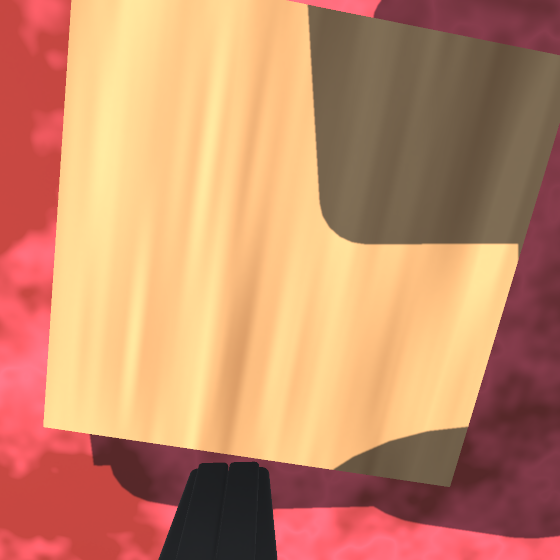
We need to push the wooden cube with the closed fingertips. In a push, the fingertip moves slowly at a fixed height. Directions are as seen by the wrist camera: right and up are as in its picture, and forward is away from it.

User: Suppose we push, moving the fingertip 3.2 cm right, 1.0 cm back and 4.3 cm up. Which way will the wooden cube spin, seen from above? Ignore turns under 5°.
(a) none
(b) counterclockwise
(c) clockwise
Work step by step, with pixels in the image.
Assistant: The push goes from (231, 517) to (402, 306).
In the image, it goes mostly up.
The center of mass is at (283, 227). Projected to the push's height, it's at (284, 236).
The push's line passes right of the center of mass.
Pushing up, right of the center of mass, turns it counterclockwise.
Answer: b
